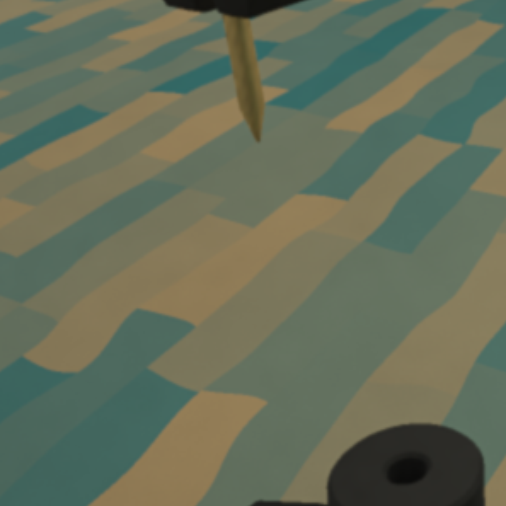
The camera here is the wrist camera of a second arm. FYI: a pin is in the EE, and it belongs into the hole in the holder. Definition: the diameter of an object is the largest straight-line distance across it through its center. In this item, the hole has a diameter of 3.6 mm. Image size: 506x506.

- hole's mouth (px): (407, 467)
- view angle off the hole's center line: 54°
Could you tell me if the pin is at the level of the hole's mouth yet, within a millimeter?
no
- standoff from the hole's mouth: 23 mm
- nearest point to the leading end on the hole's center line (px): (398, 210)
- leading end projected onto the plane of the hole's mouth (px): (271, 341)
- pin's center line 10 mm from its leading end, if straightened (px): (252, 50)
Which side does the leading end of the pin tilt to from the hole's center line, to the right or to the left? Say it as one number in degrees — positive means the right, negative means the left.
6
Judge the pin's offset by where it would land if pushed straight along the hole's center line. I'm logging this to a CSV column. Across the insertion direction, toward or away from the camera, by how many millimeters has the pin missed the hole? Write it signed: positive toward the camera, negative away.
-26
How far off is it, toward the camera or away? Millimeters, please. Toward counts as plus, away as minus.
-26 mm
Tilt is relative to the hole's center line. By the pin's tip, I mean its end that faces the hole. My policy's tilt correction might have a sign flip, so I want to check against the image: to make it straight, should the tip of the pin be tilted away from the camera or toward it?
The tip should be tilted away from the camera.
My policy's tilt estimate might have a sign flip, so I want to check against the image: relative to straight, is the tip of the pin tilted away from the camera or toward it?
The tip is tilted toward the camera.
